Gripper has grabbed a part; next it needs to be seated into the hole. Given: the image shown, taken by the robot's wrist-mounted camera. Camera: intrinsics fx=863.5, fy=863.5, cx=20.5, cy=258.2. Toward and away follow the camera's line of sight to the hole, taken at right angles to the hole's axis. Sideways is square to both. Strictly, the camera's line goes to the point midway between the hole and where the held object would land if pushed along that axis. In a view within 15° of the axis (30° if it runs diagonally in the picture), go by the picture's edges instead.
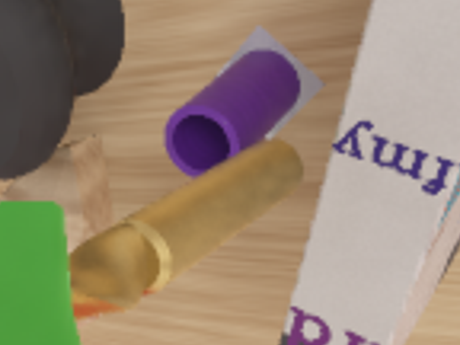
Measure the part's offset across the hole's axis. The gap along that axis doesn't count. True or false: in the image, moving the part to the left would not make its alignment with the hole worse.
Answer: True
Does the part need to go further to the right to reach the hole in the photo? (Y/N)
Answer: N
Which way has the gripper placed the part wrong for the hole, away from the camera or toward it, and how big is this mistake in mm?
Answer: Toward the camera, 9.2 mm.
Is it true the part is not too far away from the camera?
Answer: Yes
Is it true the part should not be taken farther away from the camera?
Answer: No
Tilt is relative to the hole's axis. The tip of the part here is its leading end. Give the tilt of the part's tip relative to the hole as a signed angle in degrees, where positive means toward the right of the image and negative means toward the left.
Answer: +8°
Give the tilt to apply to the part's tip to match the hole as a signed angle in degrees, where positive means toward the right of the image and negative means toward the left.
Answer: -8°
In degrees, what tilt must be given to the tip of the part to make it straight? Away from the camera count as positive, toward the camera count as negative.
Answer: -6°
